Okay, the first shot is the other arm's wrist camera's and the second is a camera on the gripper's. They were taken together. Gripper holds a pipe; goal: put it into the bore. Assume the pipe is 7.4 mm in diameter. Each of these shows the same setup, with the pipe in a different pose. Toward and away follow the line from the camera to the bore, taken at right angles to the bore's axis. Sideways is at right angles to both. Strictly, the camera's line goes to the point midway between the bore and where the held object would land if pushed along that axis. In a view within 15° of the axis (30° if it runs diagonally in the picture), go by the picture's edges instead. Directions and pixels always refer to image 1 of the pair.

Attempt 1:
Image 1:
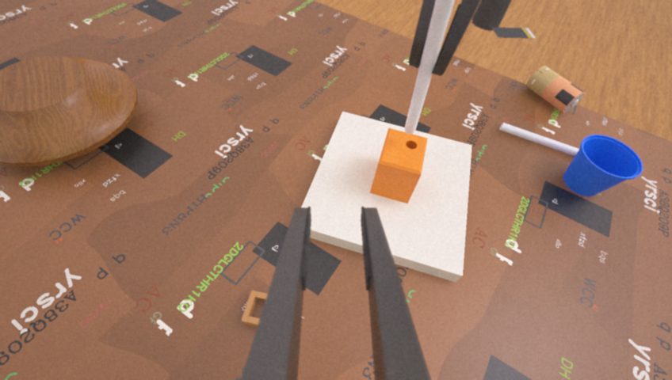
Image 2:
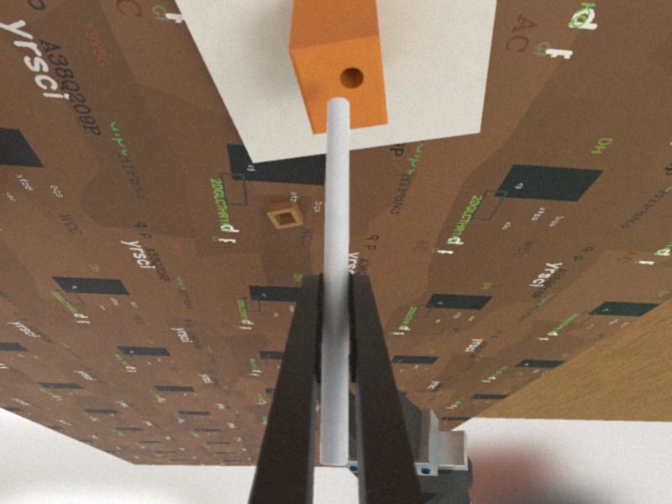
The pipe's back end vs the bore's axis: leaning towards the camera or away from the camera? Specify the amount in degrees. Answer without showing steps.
16° towards
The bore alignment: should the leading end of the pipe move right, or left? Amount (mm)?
5 mm right
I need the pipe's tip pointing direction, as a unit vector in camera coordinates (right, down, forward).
[0.06, 0.36, 0.93]

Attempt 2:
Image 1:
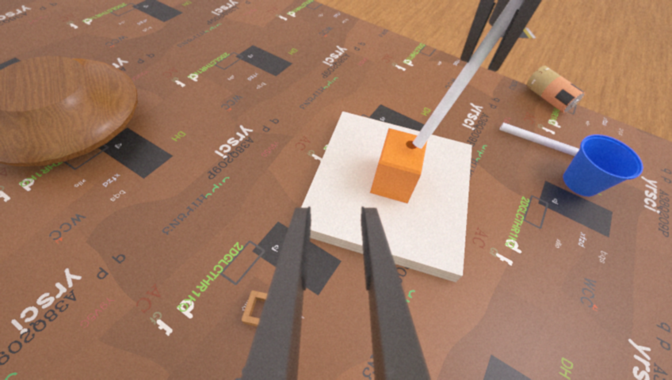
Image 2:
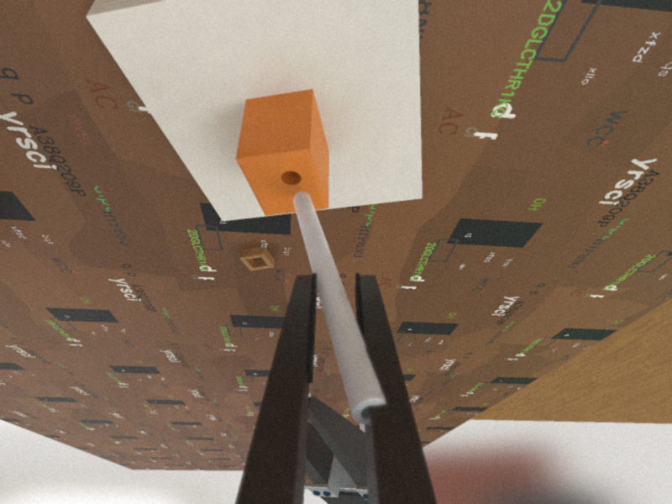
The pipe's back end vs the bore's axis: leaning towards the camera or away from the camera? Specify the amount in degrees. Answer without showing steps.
26° away
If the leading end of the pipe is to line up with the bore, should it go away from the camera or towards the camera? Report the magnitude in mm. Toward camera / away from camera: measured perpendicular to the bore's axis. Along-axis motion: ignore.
6 mm away
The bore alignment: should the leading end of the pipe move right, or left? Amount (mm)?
4 mm left
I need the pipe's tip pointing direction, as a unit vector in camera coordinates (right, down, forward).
[-0.44, 0.74, 0.51]

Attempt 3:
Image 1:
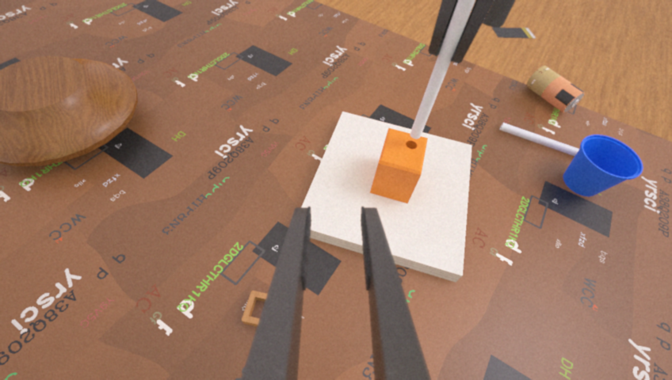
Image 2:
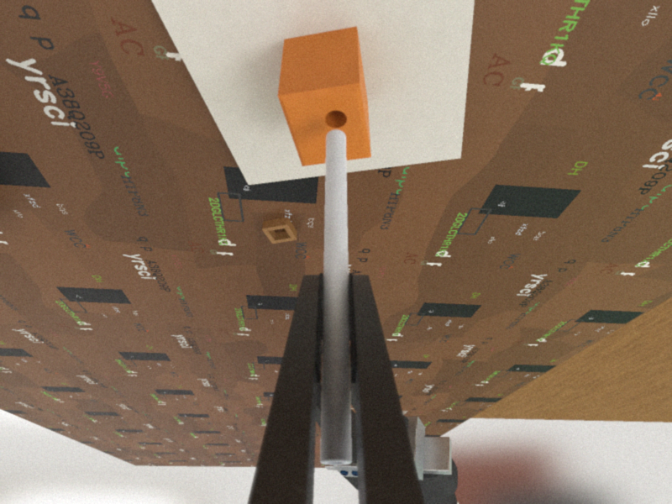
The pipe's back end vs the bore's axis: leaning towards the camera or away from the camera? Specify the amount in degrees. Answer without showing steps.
0°
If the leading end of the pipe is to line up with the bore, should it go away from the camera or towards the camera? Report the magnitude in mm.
0 mm
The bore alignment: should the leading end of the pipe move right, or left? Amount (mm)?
0 mm
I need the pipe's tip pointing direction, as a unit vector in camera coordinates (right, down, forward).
[-0.08, 0.58, 0.81]

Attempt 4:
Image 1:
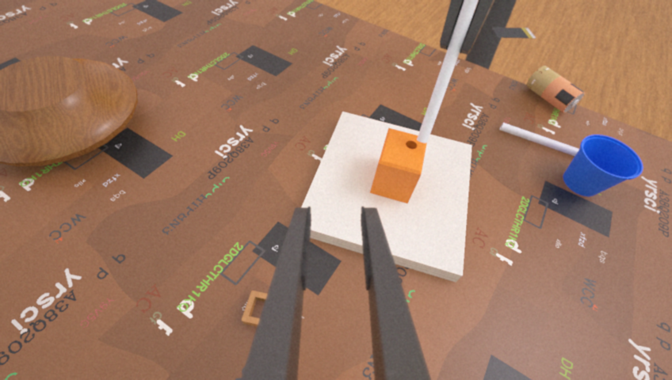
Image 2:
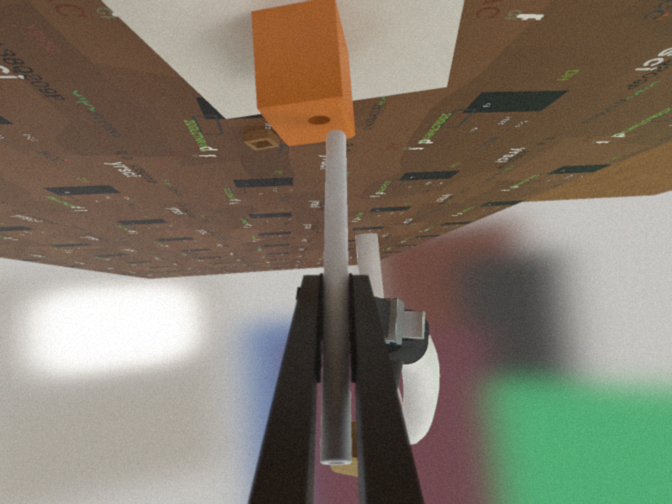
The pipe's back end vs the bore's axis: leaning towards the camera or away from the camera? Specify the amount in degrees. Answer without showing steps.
27° away
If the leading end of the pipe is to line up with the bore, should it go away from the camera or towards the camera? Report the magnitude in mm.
0 mm
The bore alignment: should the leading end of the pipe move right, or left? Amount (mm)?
6 mm left
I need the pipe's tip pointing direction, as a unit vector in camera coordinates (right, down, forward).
[-0.21, 0.86, 0.46]
